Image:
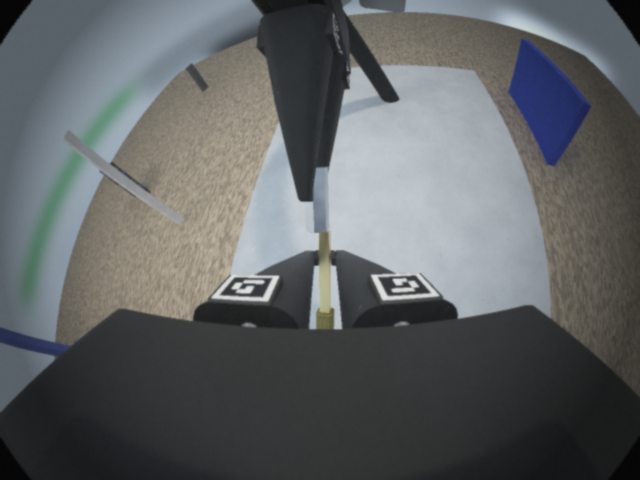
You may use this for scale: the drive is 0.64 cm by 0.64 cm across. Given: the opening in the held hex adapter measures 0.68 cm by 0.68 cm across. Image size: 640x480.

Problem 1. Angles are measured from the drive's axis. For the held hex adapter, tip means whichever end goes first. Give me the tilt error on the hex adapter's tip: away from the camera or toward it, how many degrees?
Away from the camera, 6.6°
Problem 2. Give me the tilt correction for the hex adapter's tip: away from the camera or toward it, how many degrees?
Toward the camera, 6.6°
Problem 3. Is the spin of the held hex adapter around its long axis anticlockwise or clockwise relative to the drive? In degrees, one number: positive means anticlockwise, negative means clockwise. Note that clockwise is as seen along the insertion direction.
-3.4
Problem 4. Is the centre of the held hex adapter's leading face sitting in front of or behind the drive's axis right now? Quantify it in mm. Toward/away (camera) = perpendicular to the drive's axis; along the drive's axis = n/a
Unclear from this view: probably between 6.0 mm in front and 7.0 mm behind. I'd look again from closer, or from another side.
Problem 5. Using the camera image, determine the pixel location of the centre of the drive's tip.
(324, 230)
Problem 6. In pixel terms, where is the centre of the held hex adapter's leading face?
(317, 229)
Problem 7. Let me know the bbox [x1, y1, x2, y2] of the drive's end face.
[319, 229, 330, 231]
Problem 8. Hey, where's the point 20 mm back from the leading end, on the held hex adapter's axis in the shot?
(316, 194)
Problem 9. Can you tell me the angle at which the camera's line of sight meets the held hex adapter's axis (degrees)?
72.1
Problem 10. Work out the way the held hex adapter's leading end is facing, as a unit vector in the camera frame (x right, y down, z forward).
[0.03, 0.94, 0.35]
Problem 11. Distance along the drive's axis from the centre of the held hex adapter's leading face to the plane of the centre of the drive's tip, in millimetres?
1.3 mm
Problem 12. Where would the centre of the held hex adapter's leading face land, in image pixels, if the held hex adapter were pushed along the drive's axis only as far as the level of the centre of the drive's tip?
(317, 232)
